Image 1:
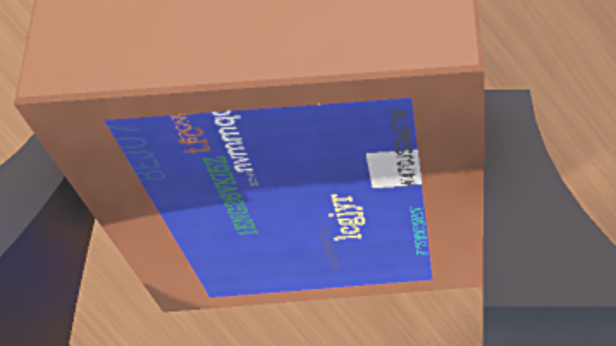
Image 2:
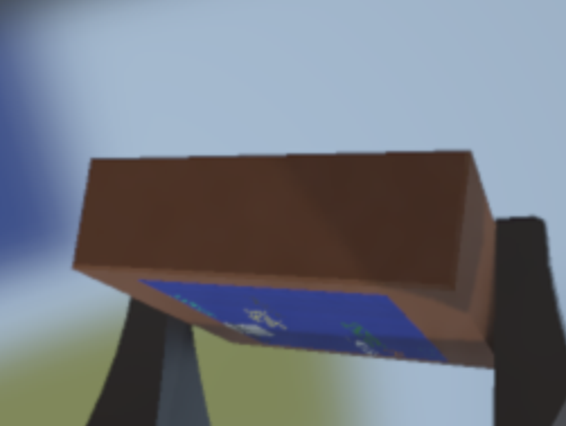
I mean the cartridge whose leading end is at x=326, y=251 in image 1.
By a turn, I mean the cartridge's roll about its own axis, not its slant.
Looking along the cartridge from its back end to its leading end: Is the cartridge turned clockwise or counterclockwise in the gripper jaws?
Counterclockwise
